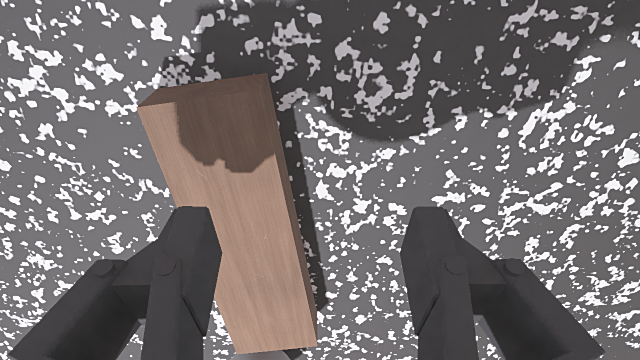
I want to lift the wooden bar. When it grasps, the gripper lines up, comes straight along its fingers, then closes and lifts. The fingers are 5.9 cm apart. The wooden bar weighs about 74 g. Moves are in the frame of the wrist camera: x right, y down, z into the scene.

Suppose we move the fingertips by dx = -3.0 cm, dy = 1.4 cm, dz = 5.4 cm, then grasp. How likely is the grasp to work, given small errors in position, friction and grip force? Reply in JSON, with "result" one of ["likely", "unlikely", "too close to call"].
{"result": "likely"}
